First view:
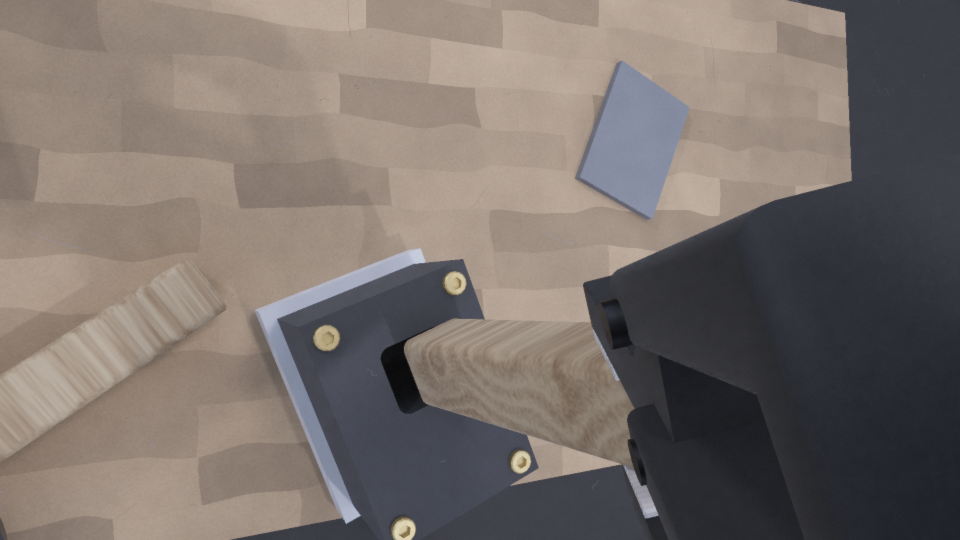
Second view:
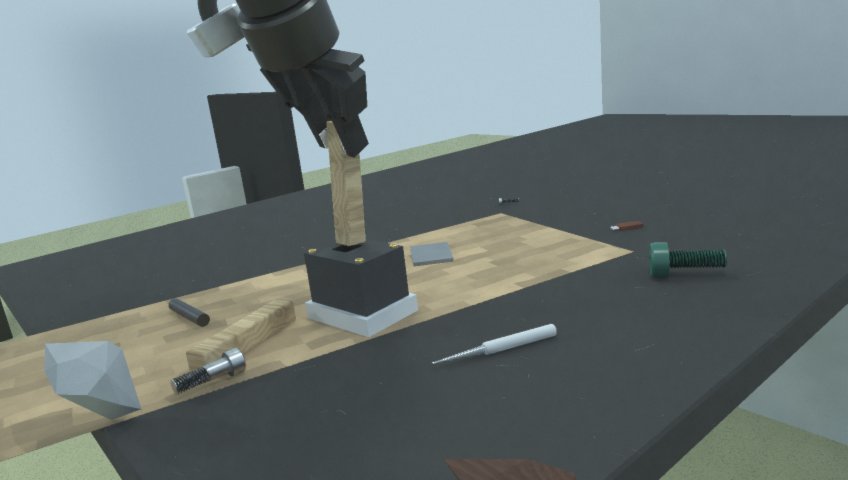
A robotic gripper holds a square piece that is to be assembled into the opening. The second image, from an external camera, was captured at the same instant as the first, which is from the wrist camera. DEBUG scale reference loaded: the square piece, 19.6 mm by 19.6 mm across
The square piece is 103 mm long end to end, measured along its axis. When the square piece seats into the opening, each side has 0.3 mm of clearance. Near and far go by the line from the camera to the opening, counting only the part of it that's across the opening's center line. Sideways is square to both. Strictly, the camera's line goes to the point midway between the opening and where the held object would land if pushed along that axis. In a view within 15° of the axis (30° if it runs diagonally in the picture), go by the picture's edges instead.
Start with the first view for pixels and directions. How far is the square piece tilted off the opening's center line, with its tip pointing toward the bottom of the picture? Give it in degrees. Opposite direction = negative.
3
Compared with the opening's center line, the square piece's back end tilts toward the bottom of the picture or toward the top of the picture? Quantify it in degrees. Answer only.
3 degrees up
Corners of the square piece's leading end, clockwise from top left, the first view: (403, 344), (456, 319), (477, 375), (426, 403)
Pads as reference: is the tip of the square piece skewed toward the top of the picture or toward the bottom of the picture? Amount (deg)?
11 degrees down
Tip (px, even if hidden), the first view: (441, 360)
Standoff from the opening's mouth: 2.4 mm
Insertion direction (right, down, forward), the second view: [0.10, 0.95, 0.29]
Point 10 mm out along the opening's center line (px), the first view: (434, 374)
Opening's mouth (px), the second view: (346, 247)
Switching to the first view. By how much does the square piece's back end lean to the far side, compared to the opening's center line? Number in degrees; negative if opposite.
4
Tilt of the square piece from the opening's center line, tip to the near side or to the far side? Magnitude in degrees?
4 degrees to the near side
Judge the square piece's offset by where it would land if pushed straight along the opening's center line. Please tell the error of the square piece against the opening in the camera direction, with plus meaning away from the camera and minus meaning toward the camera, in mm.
+3.8 mm
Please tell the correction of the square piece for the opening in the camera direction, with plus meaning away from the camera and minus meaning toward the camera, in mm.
-3.8 mm
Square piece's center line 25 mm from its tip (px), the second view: (348, 214)
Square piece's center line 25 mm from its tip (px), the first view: (486, 367)
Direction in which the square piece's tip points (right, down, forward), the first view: [-0.49, 0.05, 0.87]
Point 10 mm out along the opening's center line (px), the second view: (345, 236)
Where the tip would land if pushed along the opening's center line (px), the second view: (351, 245)
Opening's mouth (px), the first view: (422, 369)
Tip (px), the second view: (350, 242)
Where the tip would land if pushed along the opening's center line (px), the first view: (438, 359)
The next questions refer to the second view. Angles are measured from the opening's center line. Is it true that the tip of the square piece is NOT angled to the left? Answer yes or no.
no
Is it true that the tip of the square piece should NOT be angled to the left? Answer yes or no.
yes
